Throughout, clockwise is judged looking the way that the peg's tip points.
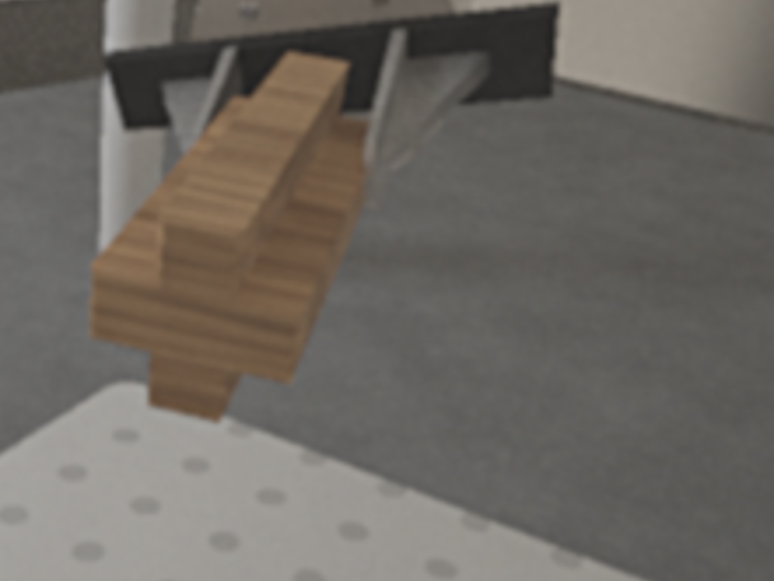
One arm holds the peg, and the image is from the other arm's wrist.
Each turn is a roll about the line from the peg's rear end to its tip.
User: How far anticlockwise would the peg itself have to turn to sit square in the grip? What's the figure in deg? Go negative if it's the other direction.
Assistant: -14
